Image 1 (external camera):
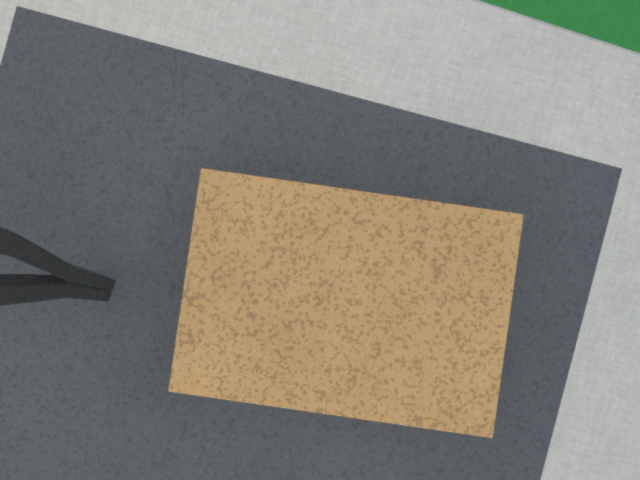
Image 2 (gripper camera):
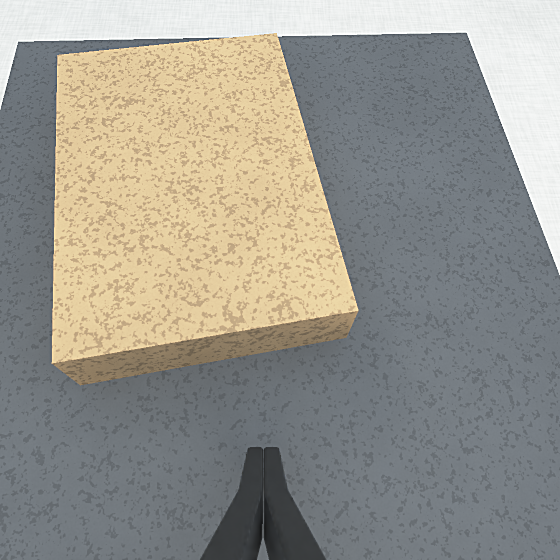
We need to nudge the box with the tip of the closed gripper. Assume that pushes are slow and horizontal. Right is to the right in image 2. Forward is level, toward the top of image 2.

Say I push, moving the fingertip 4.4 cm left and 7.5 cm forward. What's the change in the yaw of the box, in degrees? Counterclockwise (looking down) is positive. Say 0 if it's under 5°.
-12

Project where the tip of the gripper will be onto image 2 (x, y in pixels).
(163, 283)
